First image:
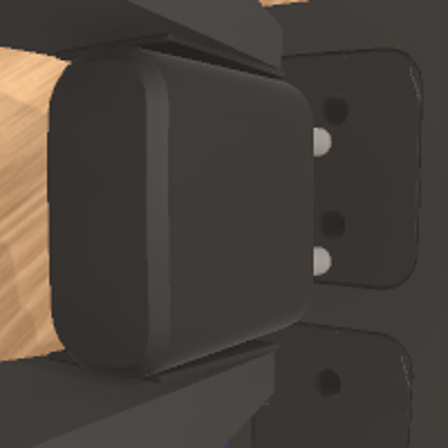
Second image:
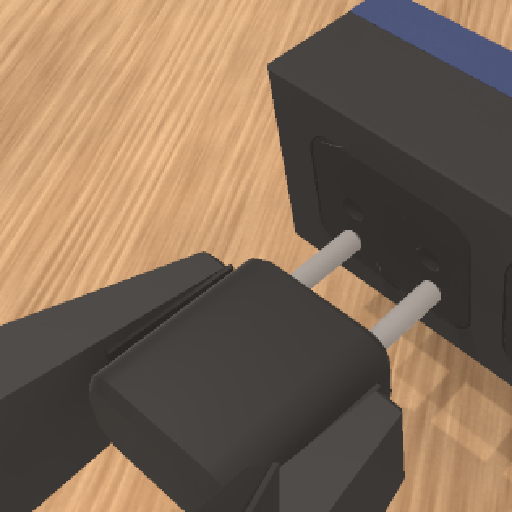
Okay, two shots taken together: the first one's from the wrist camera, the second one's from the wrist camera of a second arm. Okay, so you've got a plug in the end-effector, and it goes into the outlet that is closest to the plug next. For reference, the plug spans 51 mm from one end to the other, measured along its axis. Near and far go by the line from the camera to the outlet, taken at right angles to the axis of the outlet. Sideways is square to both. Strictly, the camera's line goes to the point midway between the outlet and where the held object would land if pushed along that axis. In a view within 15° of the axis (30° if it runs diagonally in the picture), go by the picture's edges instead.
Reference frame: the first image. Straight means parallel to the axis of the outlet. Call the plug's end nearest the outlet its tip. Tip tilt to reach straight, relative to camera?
3.5° toward the camera.
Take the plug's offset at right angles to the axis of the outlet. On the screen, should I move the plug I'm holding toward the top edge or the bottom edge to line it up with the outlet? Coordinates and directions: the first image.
top
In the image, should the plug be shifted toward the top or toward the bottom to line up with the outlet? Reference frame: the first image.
Toward the top
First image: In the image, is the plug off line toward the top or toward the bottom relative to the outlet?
Toward the bottom
